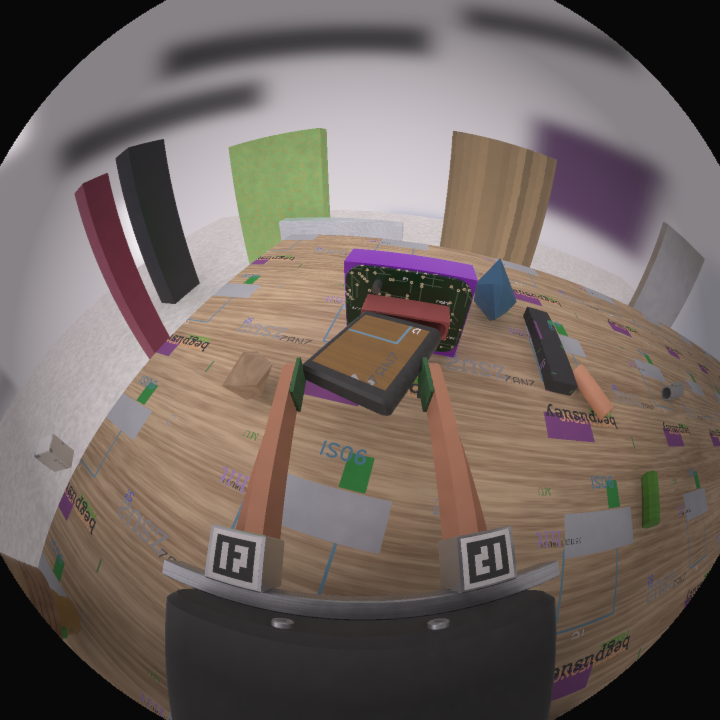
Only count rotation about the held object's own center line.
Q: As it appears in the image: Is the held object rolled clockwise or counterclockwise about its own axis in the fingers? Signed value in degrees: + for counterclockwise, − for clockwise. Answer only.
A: +8
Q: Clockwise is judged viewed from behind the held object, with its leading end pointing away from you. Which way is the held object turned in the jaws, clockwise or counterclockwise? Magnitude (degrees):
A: 8° counterclockwise
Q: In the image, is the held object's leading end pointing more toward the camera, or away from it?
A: Away
